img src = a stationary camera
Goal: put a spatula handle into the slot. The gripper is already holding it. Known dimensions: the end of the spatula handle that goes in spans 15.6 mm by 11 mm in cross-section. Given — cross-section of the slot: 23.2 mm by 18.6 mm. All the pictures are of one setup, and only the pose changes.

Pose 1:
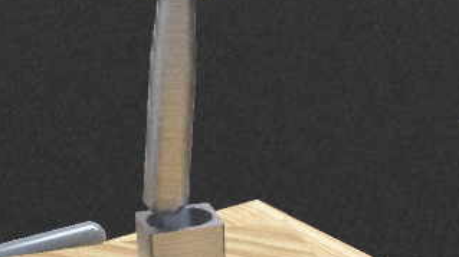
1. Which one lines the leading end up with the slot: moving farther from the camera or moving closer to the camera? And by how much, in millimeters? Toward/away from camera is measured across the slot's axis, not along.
1 mm farther
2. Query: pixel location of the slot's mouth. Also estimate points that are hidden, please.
[179, 218]
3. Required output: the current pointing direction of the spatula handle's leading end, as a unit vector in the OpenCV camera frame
[-0.07, 0.91, 0.40]

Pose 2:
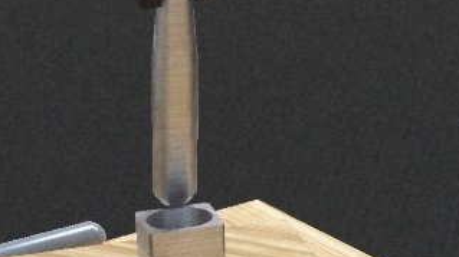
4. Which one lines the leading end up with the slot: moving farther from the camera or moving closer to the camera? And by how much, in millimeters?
14 mm closer
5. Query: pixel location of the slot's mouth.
[179, 218]
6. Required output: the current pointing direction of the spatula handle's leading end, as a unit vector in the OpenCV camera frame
[-0.03, 0.84, 0.54]

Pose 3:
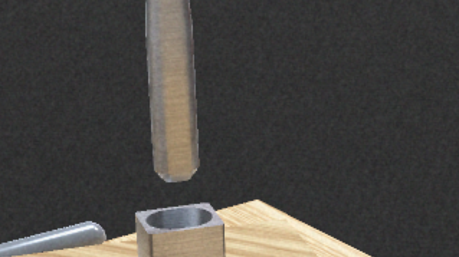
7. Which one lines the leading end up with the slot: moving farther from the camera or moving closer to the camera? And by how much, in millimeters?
0 mm
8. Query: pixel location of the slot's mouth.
[179, 218]
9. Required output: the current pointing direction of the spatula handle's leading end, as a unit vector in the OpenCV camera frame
[0.03, 0.90, 0.44]

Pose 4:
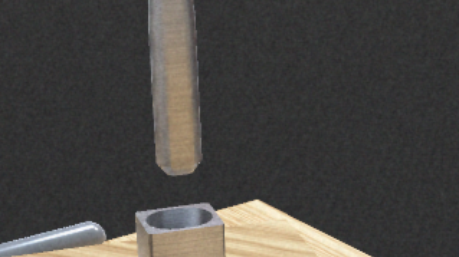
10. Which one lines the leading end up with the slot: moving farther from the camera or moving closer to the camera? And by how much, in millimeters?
3 mm farther
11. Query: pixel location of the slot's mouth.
[179, 218]
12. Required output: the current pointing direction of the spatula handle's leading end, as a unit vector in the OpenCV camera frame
[0.03, 0.90, 0.44]

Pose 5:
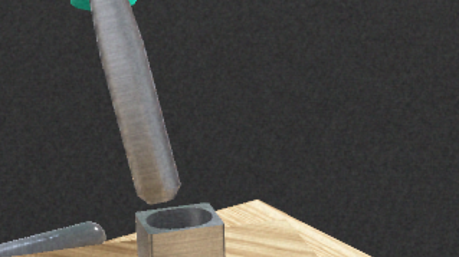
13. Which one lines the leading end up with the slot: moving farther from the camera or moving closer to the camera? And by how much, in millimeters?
3 mm farther
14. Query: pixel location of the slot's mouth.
[179, 218]
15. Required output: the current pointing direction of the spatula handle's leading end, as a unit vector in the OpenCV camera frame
[0.24, 0.94, 0.24]

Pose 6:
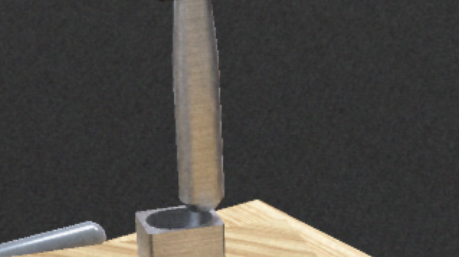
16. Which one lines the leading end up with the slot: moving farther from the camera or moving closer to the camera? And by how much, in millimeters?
2 mm closer
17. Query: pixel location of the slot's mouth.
[179, 218]
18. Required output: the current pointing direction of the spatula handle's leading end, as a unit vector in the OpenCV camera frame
[0.03, 0.90, 0.44]

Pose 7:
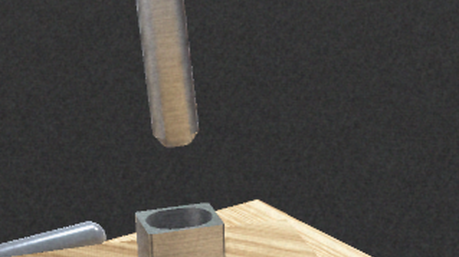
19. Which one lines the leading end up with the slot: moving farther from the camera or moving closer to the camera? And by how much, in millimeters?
2 mm farther
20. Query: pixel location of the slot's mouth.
[179, 218]
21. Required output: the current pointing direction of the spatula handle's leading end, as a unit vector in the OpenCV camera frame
[0.09, 0.90, 0.42]

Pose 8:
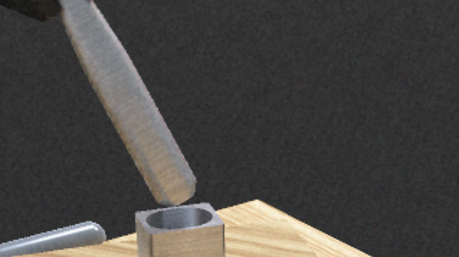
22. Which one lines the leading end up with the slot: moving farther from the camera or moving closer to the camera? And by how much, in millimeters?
3 mm farther
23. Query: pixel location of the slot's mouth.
[179, 218]
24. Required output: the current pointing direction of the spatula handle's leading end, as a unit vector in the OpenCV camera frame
[0.46, 0.84, 0.28]
